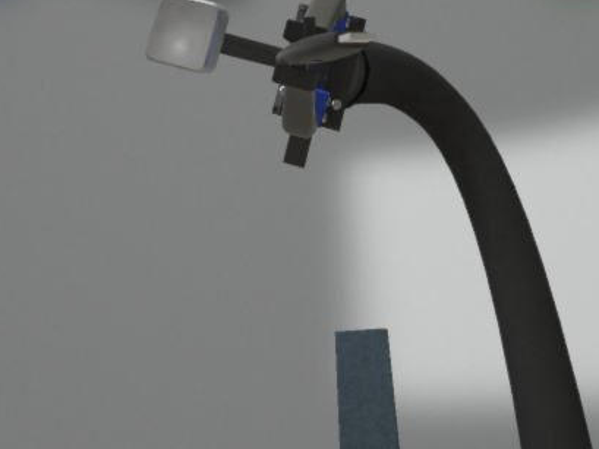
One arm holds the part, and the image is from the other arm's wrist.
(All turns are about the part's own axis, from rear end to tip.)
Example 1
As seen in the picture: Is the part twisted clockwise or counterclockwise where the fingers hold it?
counterclockwise
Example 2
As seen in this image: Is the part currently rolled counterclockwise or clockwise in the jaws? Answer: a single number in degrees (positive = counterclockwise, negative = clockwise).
14.0
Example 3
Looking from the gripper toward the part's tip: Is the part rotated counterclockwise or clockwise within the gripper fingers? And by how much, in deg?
14.0° clockwise
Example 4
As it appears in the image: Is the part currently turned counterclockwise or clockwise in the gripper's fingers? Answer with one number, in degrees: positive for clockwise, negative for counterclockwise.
-14.0
